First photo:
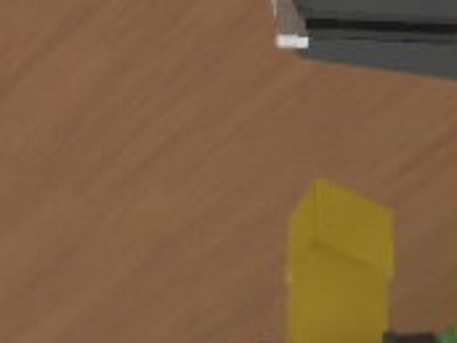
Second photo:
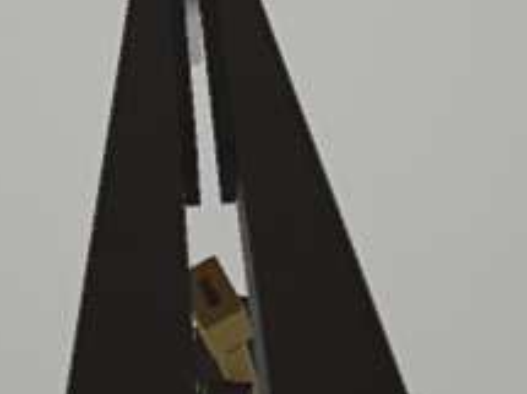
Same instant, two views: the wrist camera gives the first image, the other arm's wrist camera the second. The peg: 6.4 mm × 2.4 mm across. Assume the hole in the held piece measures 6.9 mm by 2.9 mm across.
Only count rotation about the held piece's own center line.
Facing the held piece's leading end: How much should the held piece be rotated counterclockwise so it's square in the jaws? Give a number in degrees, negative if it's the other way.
-31.7

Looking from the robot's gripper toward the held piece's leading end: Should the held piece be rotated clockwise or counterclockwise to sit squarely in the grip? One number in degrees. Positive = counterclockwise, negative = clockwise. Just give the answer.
31.7

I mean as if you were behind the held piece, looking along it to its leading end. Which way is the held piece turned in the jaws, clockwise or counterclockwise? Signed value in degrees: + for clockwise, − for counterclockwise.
31.7
